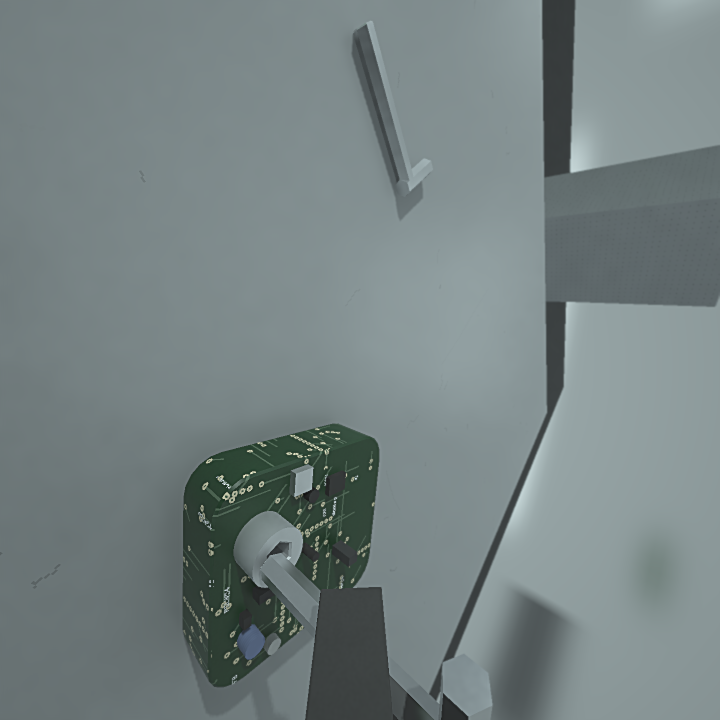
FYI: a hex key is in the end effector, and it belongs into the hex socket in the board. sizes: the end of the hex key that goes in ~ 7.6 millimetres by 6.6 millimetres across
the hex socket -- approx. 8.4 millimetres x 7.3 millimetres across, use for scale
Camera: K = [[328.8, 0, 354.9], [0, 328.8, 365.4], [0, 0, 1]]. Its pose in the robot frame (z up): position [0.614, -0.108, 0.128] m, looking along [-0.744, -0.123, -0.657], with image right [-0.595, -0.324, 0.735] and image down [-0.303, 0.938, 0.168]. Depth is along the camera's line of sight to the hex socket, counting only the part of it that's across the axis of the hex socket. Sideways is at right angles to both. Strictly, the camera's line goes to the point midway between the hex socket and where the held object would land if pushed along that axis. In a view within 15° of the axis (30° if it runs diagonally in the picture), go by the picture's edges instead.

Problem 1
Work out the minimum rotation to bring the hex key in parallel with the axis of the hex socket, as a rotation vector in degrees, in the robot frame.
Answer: [1, 0, 0]
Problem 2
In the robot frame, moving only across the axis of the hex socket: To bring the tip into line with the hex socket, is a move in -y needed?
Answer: Yes
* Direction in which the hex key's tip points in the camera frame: [-0.73, -0.19, 0.65]
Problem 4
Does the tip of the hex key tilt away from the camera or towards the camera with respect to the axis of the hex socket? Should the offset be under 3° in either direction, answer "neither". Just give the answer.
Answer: neither
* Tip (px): [270, 565]
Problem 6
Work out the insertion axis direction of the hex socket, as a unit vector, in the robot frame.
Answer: [0.00, 0.00, -1.00]
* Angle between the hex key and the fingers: 47°
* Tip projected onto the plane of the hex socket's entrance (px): [268, 562]
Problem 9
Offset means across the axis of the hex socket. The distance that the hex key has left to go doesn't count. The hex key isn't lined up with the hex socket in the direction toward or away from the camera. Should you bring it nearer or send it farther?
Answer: Farther
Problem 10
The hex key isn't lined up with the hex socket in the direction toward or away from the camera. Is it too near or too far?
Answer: Too near
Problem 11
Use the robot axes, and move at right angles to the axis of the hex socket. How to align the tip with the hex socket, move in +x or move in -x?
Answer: -x
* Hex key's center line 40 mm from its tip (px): [389, 688]
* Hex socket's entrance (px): [279, 556]
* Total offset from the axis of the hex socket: 0.4 cm
